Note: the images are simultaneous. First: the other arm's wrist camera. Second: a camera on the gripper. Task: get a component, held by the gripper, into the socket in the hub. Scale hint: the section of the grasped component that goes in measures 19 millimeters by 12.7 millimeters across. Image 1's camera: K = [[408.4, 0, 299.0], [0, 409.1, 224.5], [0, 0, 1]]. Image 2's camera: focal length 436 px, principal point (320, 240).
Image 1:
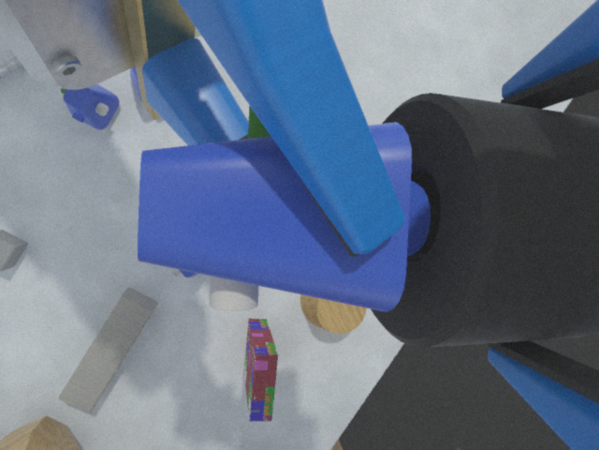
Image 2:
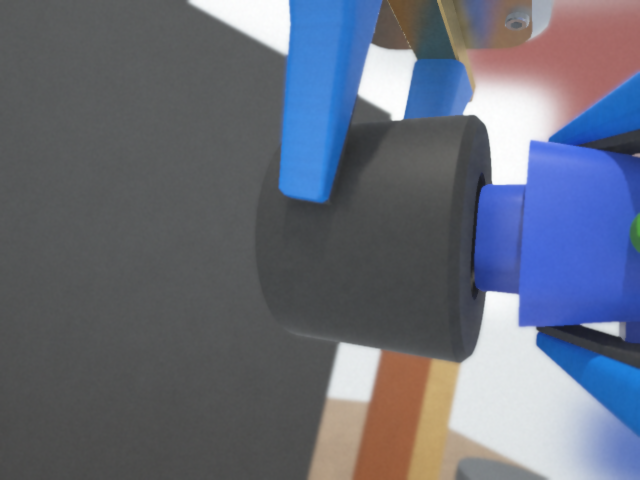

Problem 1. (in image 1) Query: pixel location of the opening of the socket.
(401, 213)

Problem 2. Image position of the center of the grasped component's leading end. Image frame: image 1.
(399, 218)

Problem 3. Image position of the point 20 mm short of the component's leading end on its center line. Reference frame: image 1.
(290, 213)

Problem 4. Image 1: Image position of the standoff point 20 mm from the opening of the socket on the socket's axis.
(292, 208)

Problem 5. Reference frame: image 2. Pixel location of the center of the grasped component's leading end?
(480, 237)

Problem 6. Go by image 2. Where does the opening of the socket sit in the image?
(479, 236)

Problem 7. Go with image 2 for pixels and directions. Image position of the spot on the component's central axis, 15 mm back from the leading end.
(578, 241)

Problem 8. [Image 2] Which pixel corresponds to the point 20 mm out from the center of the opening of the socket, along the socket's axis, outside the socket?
(615, 242)

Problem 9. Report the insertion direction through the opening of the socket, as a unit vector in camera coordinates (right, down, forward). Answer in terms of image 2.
[-0.89, -0.05, 0.45]

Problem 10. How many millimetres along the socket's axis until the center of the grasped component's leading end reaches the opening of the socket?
0.2 mm

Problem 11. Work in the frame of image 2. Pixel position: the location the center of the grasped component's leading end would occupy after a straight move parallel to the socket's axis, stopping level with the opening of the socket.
(479, 237)

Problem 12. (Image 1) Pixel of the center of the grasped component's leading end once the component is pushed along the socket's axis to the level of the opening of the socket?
(400, 218)

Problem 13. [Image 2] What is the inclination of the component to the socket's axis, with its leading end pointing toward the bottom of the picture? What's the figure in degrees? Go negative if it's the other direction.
0

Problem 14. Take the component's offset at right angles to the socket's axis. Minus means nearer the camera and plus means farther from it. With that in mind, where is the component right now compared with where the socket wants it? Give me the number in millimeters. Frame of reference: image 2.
+0.9 mm

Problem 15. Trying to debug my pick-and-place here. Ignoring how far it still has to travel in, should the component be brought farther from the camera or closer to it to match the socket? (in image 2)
Closer

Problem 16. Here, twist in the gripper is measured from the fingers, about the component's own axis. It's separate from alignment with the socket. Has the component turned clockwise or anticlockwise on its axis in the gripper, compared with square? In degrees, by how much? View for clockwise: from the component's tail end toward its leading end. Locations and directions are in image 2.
8 deg clockwise

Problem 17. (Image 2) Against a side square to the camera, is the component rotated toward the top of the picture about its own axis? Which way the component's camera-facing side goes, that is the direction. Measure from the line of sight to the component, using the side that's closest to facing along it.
yes

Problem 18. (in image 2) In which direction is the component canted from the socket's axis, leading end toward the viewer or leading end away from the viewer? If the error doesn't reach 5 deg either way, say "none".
none
